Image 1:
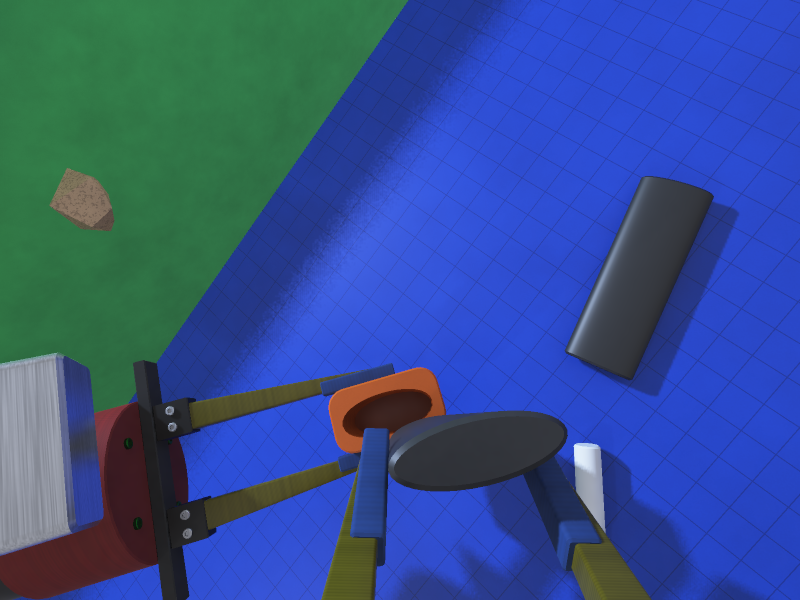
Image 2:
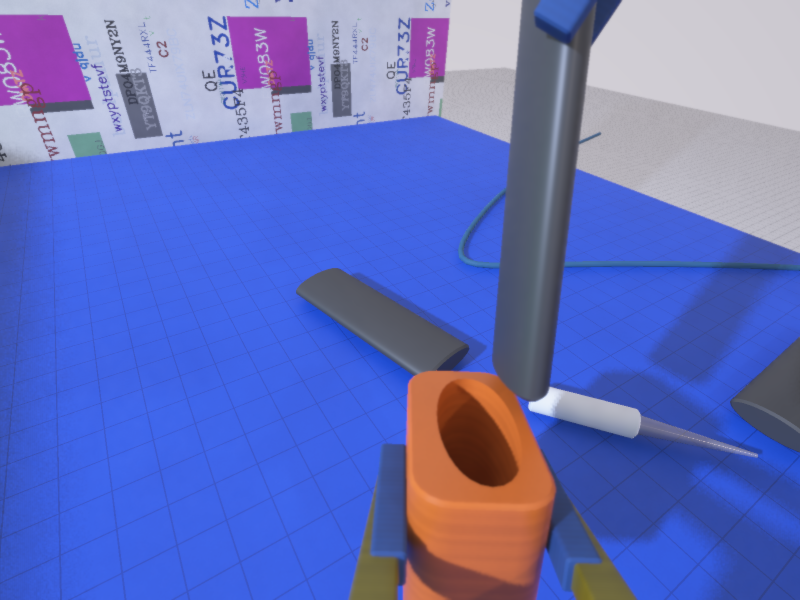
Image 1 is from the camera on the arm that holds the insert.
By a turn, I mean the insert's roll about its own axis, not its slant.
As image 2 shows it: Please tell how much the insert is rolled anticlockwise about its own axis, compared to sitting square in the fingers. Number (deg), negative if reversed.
14
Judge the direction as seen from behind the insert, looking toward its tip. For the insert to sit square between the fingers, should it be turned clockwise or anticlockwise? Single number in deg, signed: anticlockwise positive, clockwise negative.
-14
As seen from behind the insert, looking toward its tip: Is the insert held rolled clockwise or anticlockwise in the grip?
anticlockwise
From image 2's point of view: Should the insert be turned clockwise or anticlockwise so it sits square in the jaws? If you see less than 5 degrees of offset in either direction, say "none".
clockwise
